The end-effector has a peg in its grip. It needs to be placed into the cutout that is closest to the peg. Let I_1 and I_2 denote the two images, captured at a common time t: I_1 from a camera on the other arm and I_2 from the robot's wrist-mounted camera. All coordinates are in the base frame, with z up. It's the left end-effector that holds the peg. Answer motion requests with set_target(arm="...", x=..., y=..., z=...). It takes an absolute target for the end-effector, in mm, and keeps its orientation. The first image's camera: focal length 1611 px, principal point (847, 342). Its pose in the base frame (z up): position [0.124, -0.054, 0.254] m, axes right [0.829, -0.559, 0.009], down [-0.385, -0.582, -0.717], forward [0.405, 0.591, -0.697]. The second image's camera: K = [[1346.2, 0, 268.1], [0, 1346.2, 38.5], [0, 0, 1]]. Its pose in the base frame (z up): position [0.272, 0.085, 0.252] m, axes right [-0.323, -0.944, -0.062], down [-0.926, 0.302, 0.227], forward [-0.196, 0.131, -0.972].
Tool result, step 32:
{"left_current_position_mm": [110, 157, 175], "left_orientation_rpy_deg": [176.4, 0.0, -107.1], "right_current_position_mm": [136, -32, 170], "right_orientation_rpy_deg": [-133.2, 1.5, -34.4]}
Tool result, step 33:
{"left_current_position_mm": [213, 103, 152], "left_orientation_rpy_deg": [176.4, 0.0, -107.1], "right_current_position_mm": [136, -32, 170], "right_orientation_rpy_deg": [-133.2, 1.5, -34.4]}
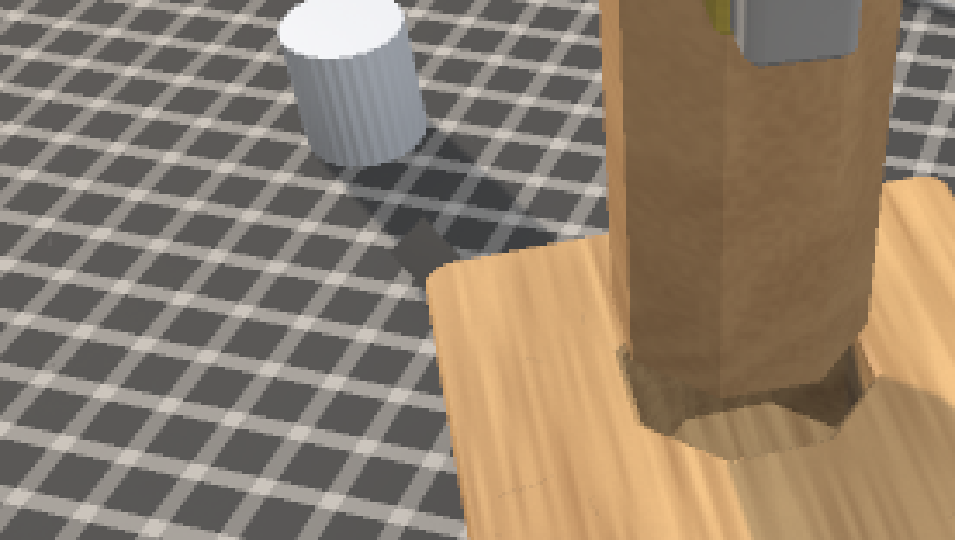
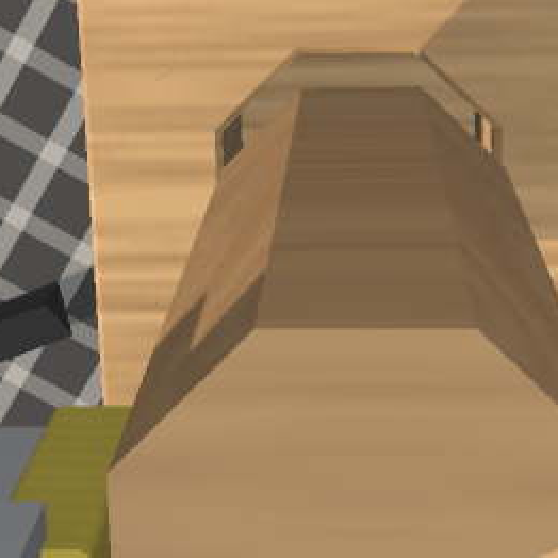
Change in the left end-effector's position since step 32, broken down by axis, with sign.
[103, -54, -23]

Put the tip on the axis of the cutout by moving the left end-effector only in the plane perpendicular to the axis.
set_target(arm="left", x=214, y=103, z=152)
